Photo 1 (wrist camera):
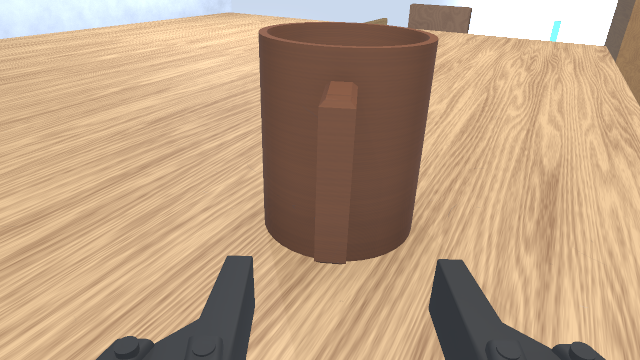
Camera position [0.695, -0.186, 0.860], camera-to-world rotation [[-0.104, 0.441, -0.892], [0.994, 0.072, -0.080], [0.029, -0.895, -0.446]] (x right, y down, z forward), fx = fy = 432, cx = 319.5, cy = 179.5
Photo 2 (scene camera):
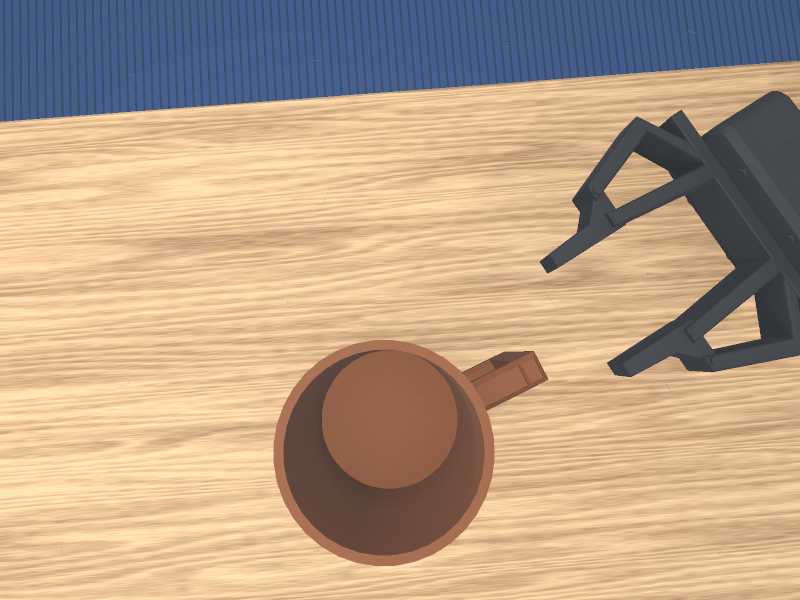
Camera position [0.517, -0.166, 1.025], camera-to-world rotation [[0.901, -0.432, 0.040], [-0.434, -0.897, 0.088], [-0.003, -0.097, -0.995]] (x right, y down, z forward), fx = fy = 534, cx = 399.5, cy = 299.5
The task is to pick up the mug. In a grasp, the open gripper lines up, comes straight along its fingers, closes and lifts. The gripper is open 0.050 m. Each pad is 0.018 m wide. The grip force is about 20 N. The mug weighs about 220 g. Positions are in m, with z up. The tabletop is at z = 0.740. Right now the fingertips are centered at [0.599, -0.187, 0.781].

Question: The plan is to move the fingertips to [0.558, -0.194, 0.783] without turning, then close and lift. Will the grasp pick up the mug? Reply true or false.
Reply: true
